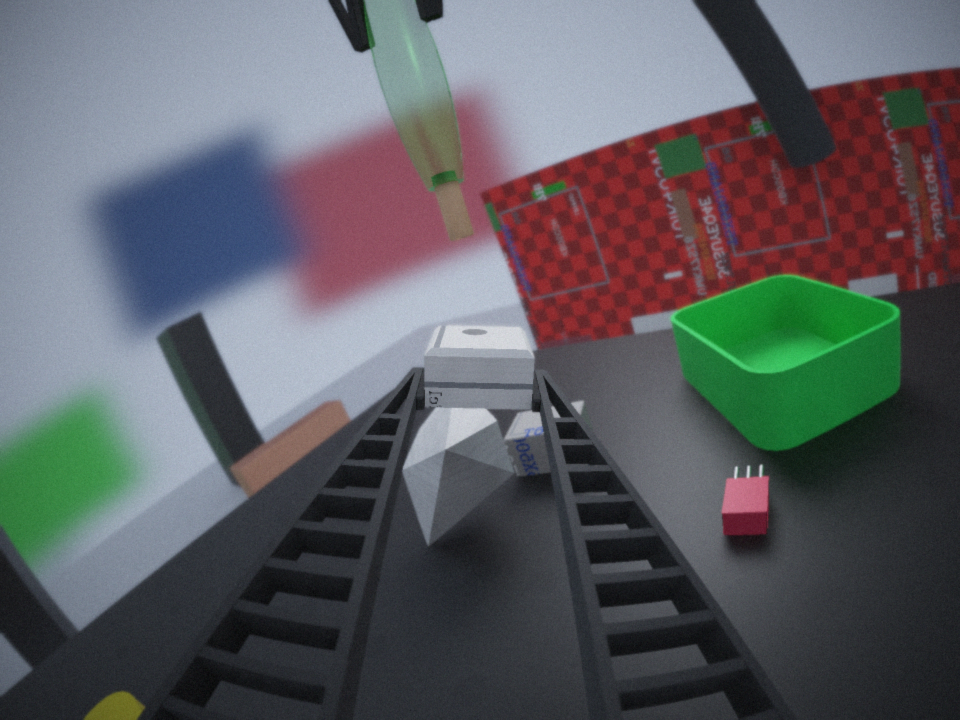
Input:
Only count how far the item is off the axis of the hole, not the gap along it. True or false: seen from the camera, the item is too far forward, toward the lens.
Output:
True

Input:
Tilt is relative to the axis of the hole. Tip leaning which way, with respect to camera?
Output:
Toward the camera.

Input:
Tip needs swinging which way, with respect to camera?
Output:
Away from the camera.

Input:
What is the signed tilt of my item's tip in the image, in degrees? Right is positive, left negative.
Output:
18°

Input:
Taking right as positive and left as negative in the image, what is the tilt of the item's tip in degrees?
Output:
18°

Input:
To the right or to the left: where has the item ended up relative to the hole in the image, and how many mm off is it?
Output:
To the left, 3.9 mm

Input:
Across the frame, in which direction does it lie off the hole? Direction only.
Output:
left

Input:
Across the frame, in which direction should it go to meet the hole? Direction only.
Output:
right
